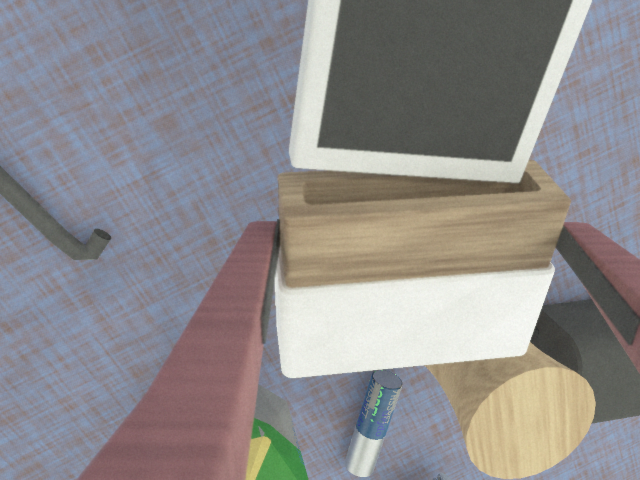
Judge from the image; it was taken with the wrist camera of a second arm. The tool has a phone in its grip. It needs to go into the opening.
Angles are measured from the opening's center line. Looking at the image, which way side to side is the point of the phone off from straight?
Left

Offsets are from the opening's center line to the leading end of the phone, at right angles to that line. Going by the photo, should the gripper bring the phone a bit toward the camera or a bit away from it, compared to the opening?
A bit toward the camera, 2 mm.

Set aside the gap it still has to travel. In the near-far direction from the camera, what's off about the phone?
It's too far from the camera.

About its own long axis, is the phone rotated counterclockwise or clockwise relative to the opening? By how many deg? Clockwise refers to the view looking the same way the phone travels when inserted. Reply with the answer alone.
0 degrees

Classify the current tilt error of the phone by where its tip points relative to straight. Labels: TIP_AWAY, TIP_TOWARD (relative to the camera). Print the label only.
TIP_TOWARD

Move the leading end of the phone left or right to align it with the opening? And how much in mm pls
4 mm right

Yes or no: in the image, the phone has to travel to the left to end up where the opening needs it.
No
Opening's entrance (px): (421, 186)
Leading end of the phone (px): (406, 166)
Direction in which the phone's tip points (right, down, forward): [-0.15, 0.81, 0.56]
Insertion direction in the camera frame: [-0.02, 0.80, 0.60]
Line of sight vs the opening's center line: 59 degrees
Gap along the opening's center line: 4 mm
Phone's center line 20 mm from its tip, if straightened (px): (417, 79)
